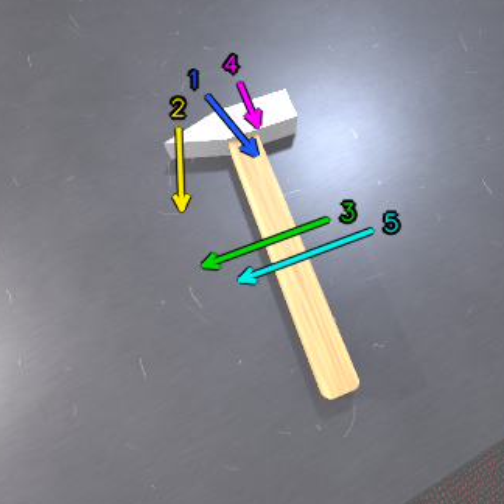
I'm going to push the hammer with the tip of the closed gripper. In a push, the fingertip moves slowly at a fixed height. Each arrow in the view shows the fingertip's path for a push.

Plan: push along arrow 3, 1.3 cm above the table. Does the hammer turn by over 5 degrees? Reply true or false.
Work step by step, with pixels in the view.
The push goes from (327, 219) to (204, 265).
In the view, it goes mostly left.
The center of mass is at (247, 139).
The push's line passes below the center of mass.
Pushing left, below the center of mass, turns it clockwise.
Answer: true
